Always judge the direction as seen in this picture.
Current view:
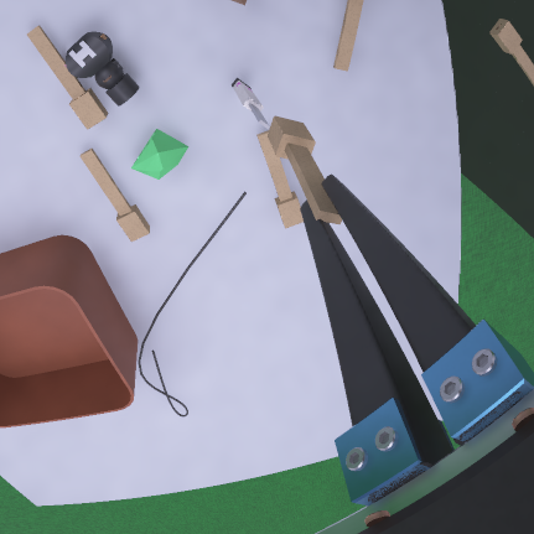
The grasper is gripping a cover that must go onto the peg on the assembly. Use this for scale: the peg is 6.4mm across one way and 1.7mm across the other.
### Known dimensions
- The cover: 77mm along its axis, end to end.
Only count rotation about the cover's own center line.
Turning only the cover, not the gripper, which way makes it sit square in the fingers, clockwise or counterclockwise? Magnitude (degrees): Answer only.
Clockwise, 23°
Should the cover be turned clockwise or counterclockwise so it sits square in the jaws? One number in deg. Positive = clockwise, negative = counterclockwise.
23
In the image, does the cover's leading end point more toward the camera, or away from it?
Away
